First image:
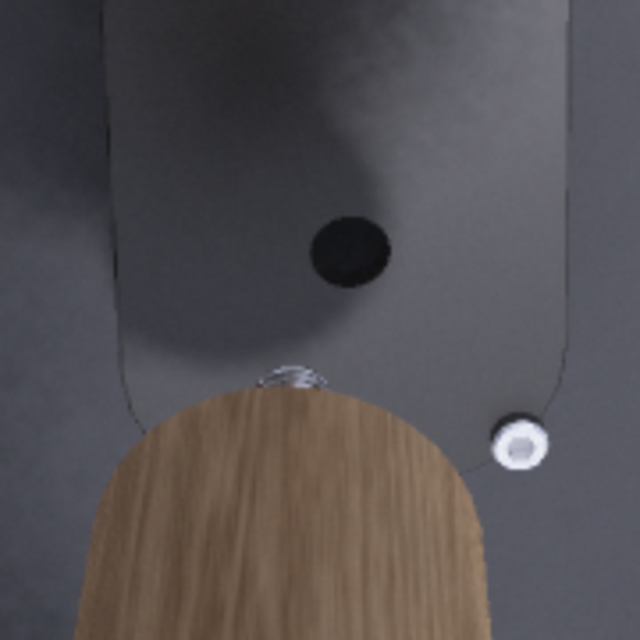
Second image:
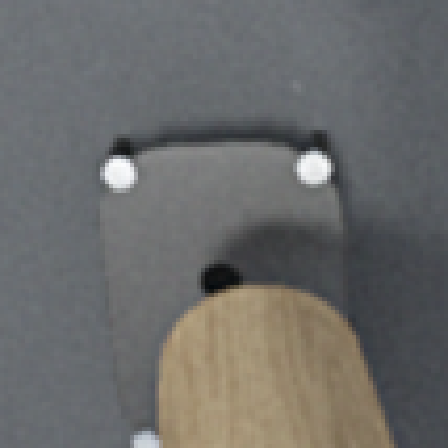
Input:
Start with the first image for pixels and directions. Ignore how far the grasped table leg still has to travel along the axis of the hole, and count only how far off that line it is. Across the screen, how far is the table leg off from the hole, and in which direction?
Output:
7.3 mm to the left

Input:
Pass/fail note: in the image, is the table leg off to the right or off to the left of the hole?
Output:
Off to the left

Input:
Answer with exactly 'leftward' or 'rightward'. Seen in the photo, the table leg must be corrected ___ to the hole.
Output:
rightward

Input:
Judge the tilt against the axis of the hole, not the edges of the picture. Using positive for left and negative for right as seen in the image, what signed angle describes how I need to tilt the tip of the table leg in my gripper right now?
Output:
4°

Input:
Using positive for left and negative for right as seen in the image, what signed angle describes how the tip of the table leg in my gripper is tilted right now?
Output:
-4°
